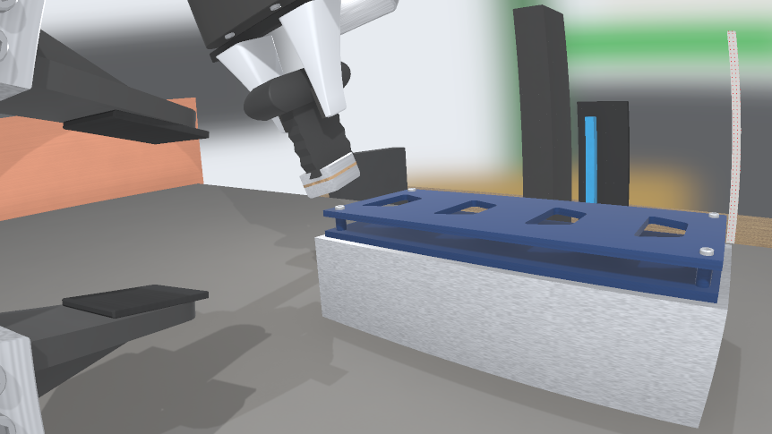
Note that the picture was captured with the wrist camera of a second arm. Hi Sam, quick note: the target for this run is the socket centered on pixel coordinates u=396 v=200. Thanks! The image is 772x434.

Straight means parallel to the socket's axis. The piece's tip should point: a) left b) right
a

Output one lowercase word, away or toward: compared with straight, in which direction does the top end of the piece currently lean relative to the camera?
toward

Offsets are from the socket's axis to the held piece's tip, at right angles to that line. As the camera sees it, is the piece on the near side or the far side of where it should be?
the far side

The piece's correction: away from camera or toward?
Toward the camera.

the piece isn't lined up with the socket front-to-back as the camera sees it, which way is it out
back, away from the camera

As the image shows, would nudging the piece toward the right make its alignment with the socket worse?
No

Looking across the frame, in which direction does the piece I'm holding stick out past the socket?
To the left.
